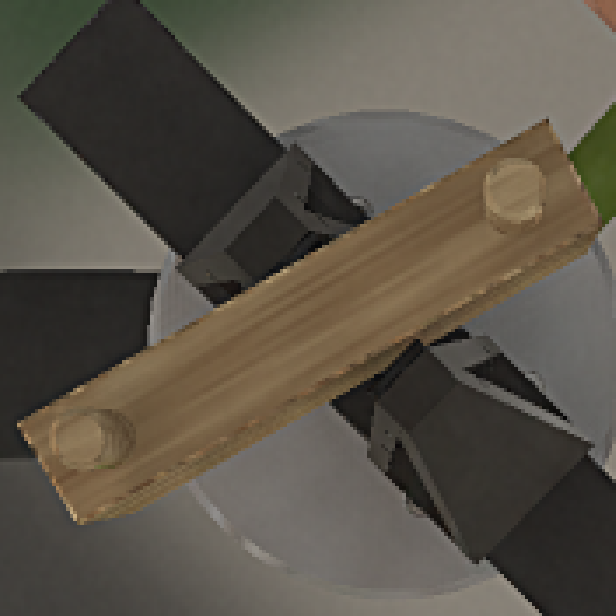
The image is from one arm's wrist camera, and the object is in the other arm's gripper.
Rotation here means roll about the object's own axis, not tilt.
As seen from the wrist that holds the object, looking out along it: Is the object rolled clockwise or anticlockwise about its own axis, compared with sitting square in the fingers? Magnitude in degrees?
16° anticlockwise
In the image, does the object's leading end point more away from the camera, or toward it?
Toward
